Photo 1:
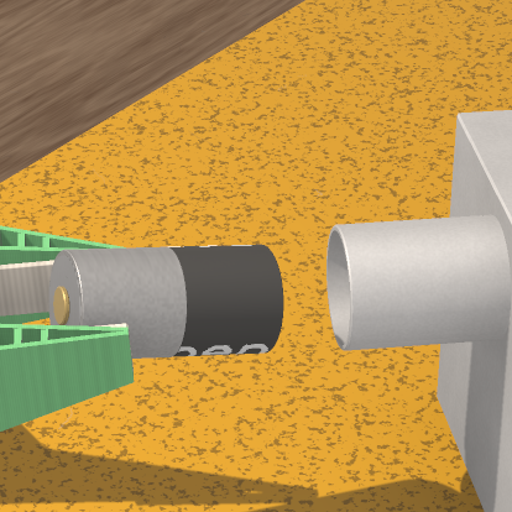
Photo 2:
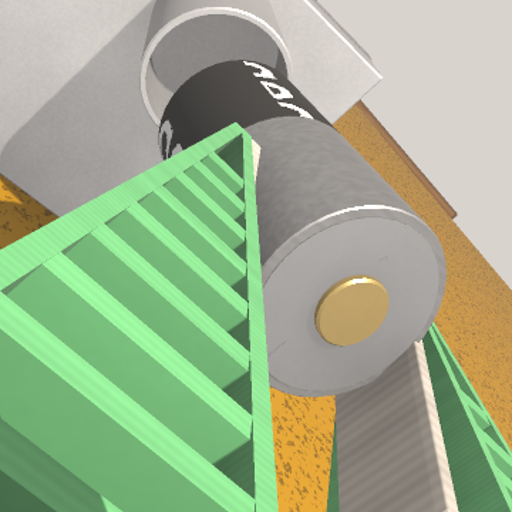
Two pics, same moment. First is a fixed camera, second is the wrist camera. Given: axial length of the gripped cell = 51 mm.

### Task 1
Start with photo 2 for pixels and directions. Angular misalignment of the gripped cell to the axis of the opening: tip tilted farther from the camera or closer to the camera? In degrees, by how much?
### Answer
closer, 2°
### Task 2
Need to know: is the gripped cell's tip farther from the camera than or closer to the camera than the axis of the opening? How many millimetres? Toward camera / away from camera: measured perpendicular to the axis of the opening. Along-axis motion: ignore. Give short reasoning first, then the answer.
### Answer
Photo 2: tip at (233, 129), opening at (217, 82)
Photo 1: tip at (264, 298), opening at (338, 288)
Let g be the gap along the axis, d the offset away from photo 2's camera, and s the offset to the right in photo 2
s ≈ 2.0 mm
In photo 2 it looks 8.4 mm out along the axis: 0.35 g + 0.94 d - 0.02 s = 8.4
In photo 1 it looks 17.9 mm out along the axis: 0.98 g - 0.06 d - 0.18 s = 17.9
Solving: g = 18.8 mm, d = 2.0 mm
Final answer: farther, 2.0 mm
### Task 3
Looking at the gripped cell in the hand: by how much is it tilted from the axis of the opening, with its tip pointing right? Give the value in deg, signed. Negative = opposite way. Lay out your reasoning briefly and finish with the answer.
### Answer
Tip at (233, 129)
50 mm back along its center line: (349, 307)
If it were straight, that would be at (253, 313)
The difference has a component of 97.8 px right
At about 8.85 px/mm, that's 97.8 / 8.85 = 11.1 mm
Its back end leans asin(11.1 / 50) = 13° that way, so its tip points left
Final answer: -13
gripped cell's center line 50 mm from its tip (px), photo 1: (64, 305)
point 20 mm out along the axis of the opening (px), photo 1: (256, 293)
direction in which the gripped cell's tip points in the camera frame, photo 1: [0.93, -0.04, 0.36]
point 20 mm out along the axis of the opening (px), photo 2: (220, 122)
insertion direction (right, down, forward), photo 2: [-0.15, -0.33, 0.93]
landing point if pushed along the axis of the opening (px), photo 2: (228, 91)
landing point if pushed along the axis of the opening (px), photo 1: (340, 293)
